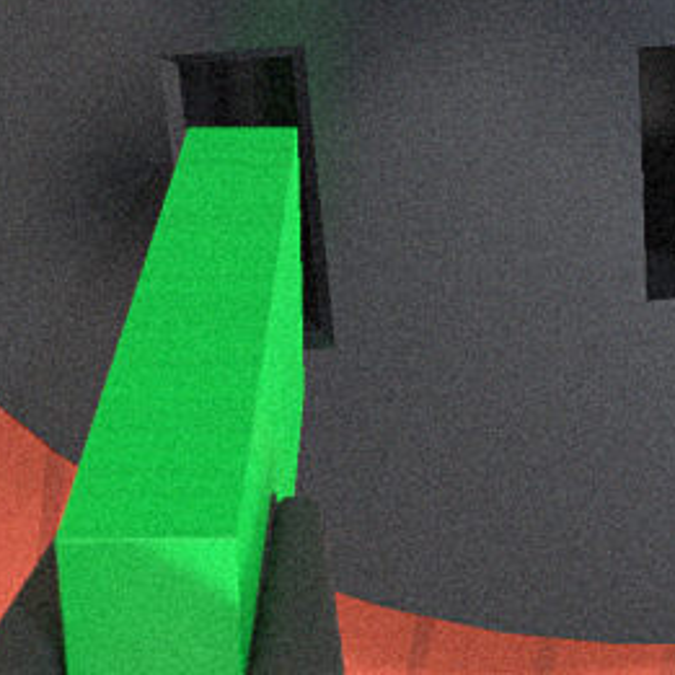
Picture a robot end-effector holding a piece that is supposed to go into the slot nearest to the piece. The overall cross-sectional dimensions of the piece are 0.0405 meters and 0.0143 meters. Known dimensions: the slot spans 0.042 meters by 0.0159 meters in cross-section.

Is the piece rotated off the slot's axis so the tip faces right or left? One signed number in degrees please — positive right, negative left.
-1
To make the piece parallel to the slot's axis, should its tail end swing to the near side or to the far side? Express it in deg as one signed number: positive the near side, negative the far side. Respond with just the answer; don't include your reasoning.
2
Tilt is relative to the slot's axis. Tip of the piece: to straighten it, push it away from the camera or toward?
Away
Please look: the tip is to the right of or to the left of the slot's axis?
right
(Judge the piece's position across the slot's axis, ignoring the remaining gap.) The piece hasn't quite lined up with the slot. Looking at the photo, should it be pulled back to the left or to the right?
It should be pulled back to the left.
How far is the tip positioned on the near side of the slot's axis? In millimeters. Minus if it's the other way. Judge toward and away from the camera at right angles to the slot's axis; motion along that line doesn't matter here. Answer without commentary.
-5.0
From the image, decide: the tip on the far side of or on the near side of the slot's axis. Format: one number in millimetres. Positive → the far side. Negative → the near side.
5.0
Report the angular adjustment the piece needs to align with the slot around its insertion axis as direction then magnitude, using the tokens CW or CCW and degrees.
CCW 5
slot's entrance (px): (249, 206)
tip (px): (248, 264)
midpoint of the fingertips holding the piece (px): (200, 512)
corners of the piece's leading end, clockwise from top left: (188, 127), (297, 126), (303, 392), (202, 392)
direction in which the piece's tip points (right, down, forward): [-0.01, -0.34, 0.94]
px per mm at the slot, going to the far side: 6.6
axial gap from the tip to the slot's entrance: 7.7 mm
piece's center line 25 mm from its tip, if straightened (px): (228, 353)
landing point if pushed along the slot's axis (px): (253, 240)
